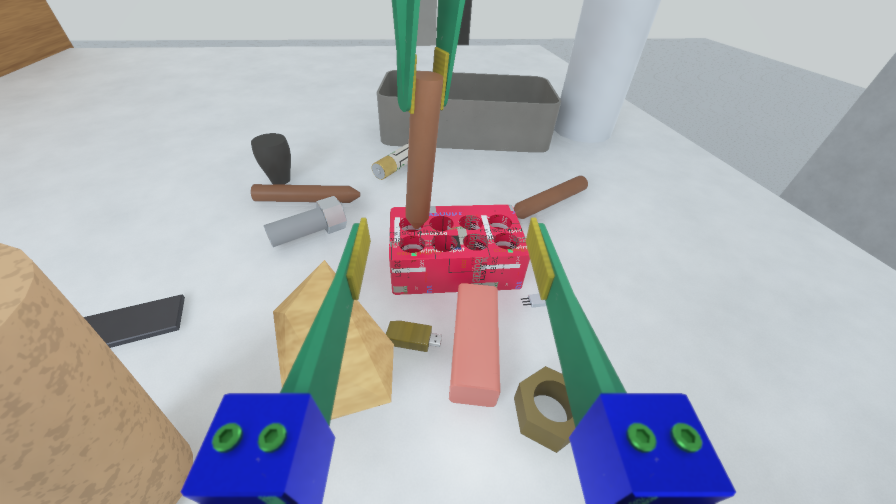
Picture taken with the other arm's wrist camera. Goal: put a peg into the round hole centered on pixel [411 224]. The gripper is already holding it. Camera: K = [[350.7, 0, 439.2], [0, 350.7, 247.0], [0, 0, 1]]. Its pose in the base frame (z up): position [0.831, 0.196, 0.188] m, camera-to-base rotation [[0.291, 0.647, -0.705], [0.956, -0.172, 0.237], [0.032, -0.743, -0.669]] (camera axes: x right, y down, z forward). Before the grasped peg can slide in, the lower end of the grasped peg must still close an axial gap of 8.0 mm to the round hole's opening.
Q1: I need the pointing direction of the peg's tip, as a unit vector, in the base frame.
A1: [-0.02, -0.07, -1.00]
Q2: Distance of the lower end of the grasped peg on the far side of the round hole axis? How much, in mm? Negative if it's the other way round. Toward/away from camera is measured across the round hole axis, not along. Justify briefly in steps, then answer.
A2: Tip at (416, 226), round hole at (411, 224)
Gap along the axis ≈ 8.0 mm
Pushed straight in, it lands at (416, 236)
Its miss has a component of 12.1 px to the near side
Scale that way ≈ 0.91 px/mm
Offset = 12.1 / 0.91 = 13.3 mm
Answer: -13.3
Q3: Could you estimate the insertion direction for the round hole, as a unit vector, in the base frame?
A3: [0.00, 0.00, -1.00]
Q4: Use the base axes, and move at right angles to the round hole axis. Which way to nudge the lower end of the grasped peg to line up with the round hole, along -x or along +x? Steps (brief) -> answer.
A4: Move right ≈ -3.3 mm, along [0.23, 0.97, 0.00]
Move to the far side ≈ 13.3 mm, along [-0.97, 0.23, 0.00]
x: -3.3 × 0.23 + 13.3 × -0.97 = -13.7 mm
Answer: -x
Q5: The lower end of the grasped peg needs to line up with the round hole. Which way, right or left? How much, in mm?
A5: Left, 3.3 mm
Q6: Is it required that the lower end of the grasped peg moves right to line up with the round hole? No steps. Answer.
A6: No
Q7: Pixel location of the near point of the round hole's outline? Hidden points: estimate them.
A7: (411, 231)
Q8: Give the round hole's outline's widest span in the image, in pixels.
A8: 25 px
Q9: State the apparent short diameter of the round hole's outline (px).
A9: 15 px
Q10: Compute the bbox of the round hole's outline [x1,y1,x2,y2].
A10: [399, 216, 423, 231]
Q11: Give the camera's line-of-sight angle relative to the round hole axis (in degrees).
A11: 52°
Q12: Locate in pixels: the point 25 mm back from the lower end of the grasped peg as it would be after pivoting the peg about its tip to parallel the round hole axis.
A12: (415, 195)
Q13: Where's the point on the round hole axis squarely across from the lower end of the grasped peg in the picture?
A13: (411, 214)
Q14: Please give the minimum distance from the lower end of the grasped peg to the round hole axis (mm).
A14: 13.7 mm
